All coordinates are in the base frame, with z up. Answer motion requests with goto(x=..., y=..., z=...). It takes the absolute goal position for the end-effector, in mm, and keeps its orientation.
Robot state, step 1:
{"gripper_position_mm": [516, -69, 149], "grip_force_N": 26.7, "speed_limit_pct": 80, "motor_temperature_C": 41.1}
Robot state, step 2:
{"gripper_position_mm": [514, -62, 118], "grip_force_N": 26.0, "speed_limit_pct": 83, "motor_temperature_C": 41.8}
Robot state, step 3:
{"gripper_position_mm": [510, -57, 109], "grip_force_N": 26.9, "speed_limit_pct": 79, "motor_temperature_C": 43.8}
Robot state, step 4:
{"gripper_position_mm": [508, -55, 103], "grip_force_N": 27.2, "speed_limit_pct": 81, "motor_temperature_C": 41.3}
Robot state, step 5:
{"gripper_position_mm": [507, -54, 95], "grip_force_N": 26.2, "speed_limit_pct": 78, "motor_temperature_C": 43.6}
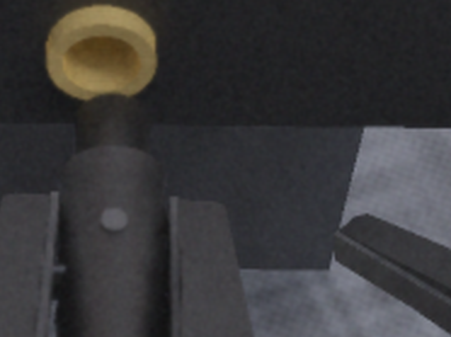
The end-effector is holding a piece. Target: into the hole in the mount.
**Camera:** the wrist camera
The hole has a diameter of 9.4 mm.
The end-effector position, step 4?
[508, -55, 103]
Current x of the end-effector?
507 mm
